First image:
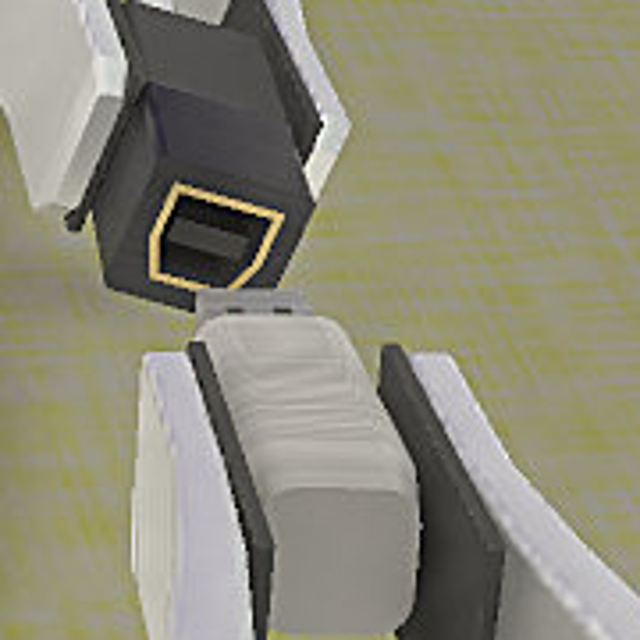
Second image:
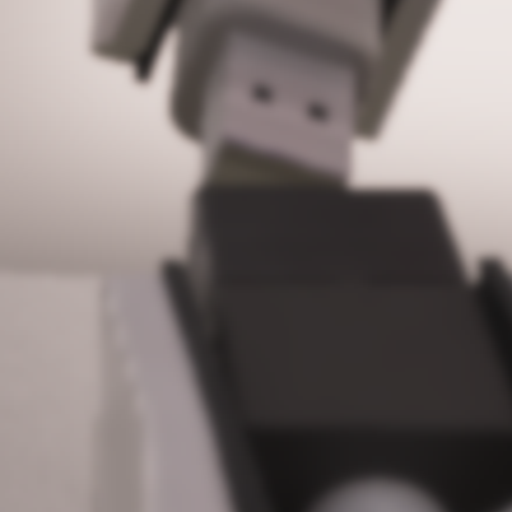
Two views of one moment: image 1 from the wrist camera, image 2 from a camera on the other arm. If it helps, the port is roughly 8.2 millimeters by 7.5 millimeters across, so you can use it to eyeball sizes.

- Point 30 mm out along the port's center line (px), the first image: [263, 459]
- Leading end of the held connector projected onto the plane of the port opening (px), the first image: [223, 247]
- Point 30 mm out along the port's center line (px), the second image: [262, 104]
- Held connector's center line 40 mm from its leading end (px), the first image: [328, 542]
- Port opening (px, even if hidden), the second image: [310, 294]
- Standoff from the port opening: 13 mm
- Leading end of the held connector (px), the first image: [246, 333]
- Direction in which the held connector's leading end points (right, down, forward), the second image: [-0.16, 0.55, -0.82]
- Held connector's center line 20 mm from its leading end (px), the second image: [275, 26]
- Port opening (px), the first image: [208, 243]
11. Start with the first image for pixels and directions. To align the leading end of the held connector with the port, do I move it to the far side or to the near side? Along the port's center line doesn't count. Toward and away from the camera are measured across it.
Near side
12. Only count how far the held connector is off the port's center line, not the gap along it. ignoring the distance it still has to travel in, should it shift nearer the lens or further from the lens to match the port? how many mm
nearer the lens, 1 mm
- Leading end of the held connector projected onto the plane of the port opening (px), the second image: [286, 292]
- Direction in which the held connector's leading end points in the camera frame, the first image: [0.04, -0.31, 0.95]
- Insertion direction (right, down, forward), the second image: [-0.06, 0.36, -0.93]
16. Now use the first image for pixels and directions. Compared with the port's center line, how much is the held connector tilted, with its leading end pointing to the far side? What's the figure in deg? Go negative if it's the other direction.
14
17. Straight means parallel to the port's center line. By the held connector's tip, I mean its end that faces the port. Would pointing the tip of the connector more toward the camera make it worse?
No
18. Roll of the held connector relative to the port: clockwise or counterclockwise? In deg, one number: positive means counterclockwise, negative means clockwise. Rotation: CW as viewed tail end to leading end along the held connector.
18
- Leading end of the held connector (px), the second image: [265, 204]
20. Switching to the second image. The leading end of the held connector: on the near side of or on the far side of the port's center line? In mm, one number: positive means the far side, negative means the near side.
0
